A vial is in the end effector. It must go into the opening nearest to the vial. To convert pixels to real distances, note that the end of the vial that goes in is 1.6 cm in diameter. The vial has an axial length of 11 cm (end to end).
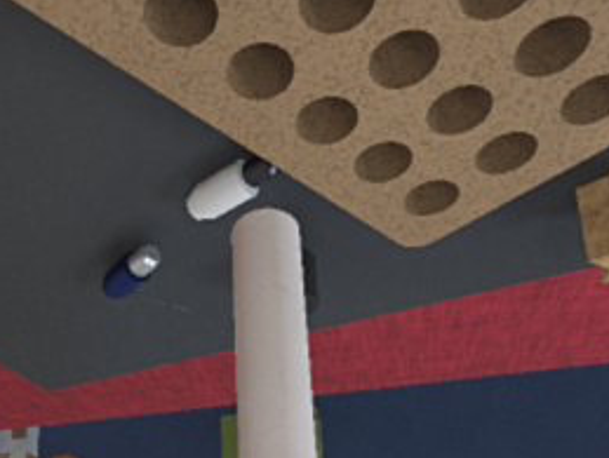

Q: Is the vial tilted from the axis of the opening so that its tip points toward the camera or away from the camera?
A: Away
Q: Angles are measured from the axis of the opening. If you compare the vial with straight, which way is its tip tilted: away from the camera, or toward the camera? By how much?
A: Away from the camera, 6 degrees
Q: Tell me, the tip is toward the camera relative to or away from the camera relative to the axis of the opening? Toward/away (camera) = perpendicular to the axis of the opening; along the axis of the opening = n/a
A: Away
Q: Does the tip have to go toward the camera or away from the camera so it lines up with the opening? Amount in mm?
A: Toward, 5 mm
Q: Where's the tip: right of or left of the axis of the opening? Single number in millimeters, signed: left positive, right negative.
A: 0
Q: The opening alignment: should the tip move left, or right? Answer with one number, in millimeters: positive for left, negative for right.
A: 0
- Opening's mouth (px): (260, 72)
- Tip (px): (265, 230)
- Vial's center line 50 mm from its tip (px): (275, 415)
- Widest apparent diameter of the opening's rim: 69 px
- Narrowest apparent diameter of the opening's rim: 57 px
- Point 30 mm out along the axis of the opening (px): (264, 174)
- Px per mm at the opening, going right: 4.0
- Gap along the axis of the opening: 42 mm
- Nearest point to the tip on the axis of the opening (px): (266, 217)
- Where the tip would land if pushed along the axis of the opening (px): (259, 88)
